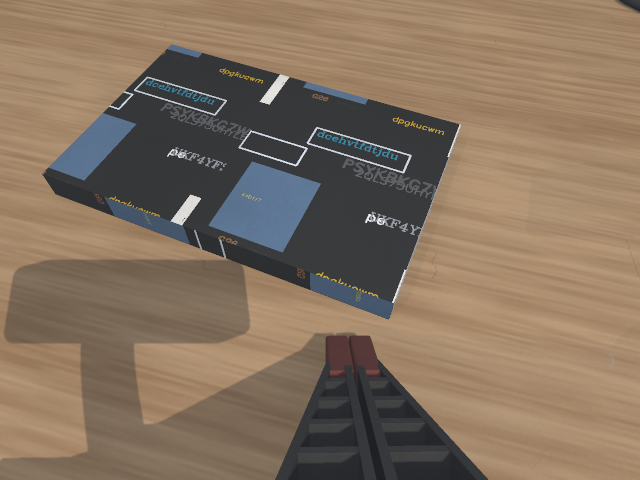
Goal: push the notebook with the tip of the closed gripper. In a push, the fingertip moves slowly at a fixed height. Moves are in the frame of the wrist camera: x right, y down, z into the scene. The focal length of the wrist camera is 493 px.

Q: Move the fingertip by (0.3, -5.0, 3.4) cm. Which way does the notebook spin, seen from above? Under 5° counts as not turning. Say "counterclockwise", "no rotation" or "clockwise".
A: counterclockwise
